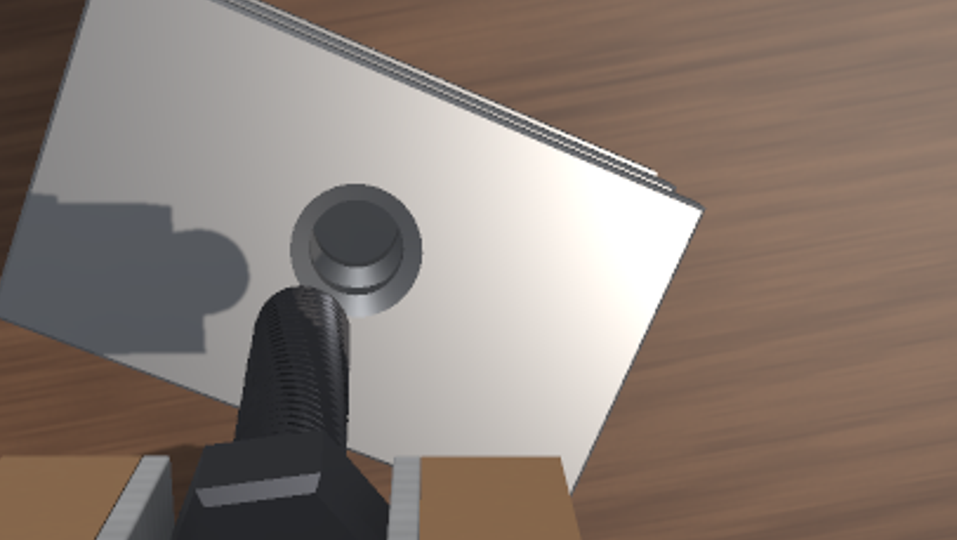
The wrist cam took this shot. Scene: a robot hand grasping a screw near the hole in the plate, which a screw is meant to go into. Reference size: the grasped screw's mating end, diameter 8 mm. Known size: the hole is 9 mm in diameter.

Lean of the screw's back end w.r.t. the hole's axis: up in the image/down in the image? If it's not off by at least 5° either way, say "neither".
Down

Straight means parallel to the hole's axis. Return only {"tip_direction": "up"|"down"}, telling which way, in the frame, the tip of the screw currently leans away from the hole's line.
{"tip_direction": "up"}

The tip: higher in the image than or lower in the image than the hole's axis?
Lower

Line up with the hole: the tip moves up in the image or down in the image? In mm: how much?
Up, 3 mm

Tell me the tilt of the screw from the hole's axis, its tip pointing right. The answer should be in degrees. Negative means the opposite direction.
+1

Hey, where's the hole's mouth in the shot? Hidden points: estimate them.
(356, 251)

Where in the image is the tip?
(302, 329)

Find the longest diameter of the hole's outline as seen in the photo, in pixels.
97 px

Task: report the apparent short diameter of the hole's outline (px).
95 px

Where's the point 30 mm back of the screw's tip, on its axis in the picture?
(286, 484)

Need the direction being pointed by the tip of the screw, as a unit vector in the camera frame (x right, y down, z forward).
[-0.04, -0.48, 0.87]

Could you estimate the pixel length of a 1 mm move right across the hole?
10.6

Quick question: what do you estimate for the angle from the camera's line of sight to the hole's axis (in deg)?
10°

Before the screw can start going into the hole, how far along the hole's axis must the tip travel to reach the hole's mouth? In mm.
Unclear when looking along the axis: roughly 15 to 31 mm. A look from the side would help.

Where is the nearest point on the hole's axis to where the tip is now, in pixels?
(357, 294)

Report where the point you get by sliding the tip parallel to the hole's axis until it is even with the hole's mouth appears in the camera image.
(308, 282)

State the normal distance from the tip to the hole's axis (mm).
5 mm
